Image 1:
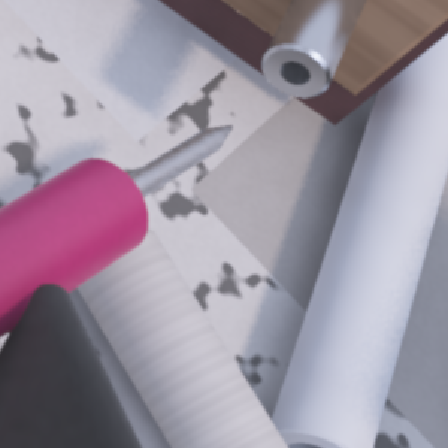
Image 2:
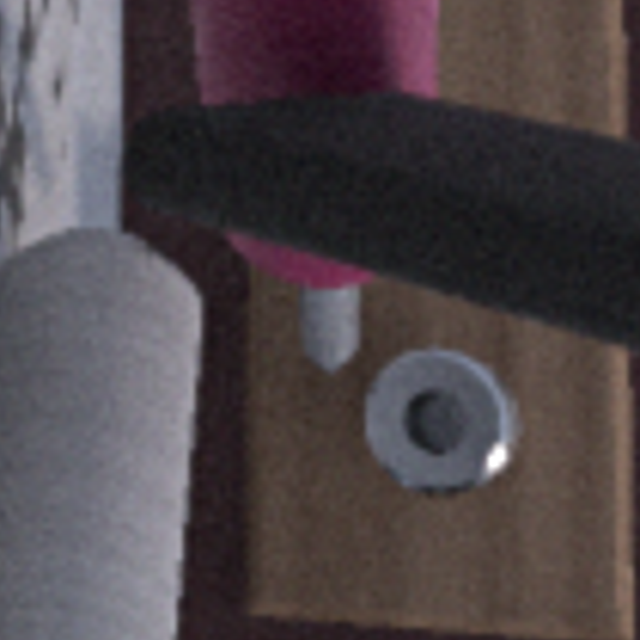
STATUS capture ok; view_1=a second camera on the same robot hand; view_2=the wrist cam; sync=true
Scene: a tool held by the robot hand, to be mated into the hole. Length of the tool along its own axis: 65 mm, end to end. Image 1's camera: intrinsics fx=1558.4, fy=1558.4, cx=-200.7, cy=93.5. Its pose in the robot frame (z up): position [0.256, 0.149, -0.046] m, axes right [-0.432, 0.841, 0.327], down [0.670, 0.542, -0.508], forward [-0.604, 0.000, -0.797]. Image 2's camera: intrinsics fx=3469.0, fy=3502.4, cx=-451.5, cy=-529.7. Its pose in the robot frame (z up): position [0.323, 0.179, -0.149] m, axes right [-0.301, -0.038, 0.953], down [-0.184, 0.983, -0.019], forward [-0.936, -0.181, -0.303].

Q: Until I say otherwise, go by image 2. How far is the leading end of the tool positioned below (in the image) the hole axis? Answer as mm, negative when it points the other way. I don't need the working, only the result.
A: -2.5
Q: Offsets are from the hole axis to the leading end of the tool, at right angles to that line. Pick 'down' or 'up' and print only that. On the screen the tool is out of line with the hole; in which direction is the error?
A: up
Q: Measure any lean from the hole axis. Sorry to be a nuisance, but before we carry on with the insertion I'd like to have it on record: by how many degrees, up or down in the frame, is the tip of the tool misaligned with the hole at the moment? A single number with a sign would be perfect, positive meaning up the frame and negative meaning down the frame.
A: -21°
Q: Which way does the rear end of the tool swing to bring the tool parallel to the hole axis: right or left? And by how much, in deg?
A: 5° left
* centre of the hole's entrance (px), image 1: [294, 73]
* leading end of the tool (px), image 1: [231, 126]
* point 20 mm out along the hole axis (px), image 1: [235, 199]
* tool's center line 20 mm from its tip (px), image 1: [118, 197]
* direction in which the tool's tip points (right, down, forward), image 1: [0.73, -0.34, 0.60]
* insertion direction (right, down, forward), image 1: [0.49, -0.63, 0.60]
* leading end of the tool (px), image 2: [330, 370]
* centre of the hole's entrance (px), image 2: [435, 422]
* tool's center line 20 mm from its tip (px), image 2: [322, 202]
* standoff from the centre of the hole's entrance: 7.3 mm
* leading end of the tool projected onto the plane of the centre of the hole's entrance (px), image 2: [342, 372]
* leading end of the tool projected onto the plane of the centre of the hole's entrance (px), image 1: [253, 84]
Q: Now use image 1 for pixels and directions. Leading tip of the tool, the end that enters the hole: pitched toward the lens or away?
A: Away
